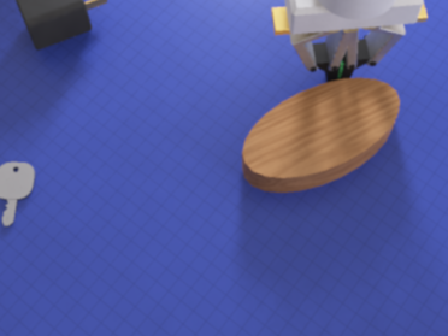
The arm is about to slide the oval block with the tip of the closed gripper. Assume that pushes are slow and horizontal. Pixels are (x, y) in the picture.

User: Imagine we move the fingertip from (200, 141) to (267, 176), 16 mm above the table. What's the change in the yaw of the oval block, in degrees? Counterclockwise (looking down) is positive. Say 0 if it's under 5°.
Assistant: 24
